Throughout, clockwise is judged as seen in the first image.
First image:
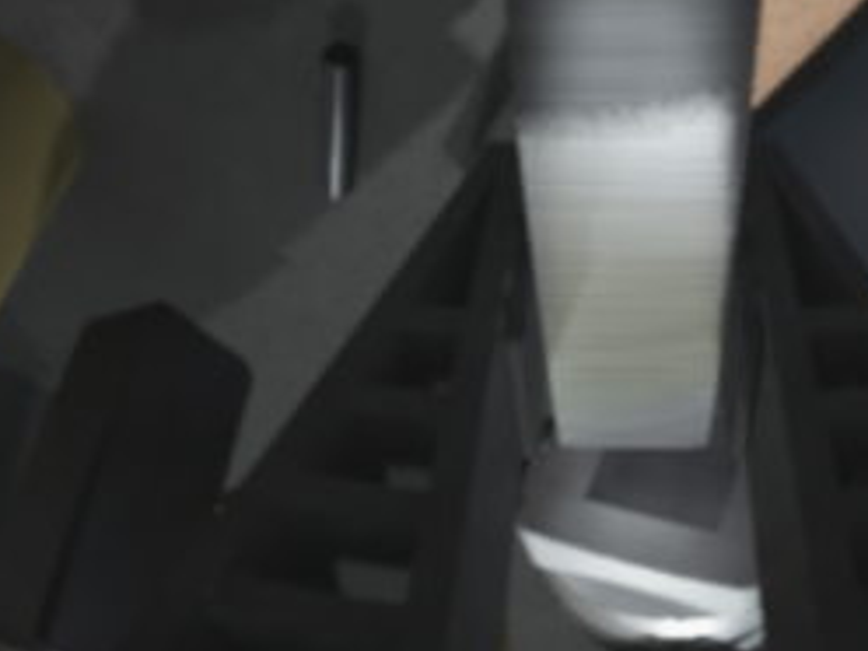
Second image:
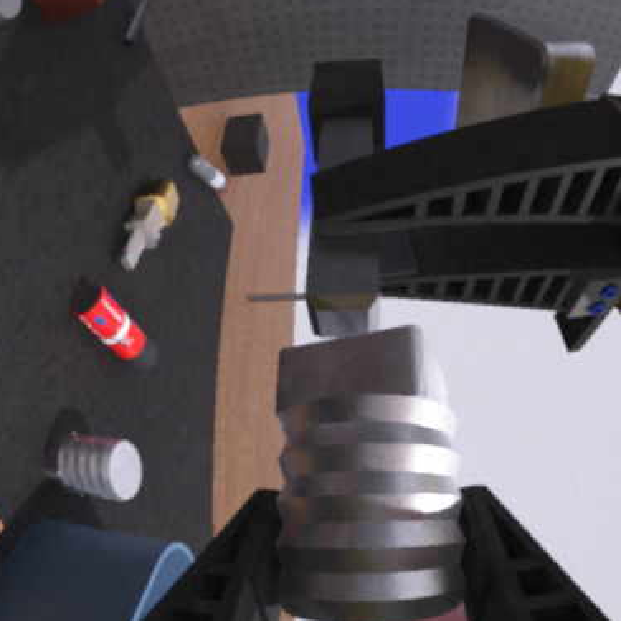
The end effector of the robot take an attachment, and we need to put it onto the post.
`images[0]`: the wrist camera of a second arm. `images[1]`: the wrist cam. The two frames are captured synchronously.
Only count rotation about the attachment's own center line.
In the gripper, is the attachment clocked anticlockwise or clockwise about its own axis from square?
clockwise
